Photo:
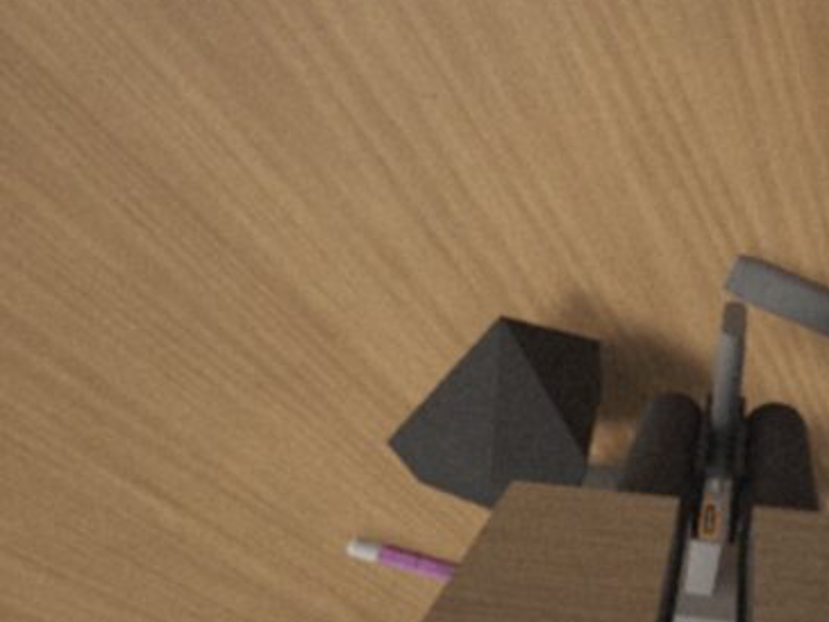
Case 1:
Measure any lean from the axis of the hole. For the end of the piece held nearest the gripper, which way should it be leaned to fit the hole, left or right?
right
